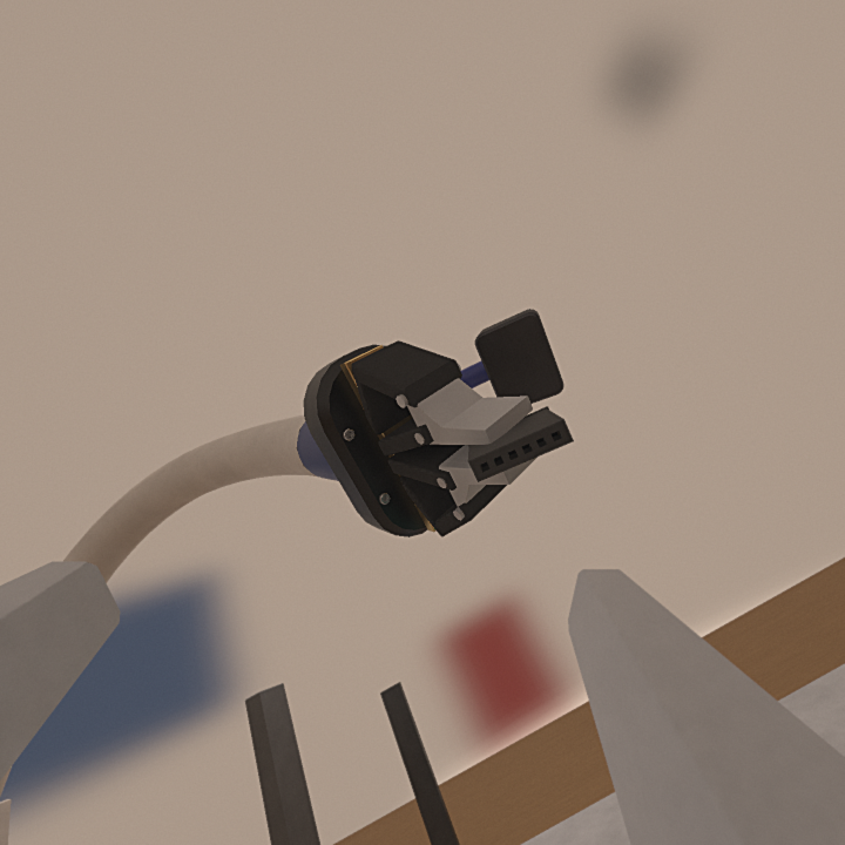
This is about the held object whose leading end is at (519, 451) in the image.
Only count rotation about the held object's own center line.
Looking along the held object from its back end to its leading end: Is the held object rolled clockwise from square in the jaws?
yes

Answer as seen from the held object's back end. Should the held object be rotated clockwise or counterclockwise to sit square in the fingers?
counterclockwise
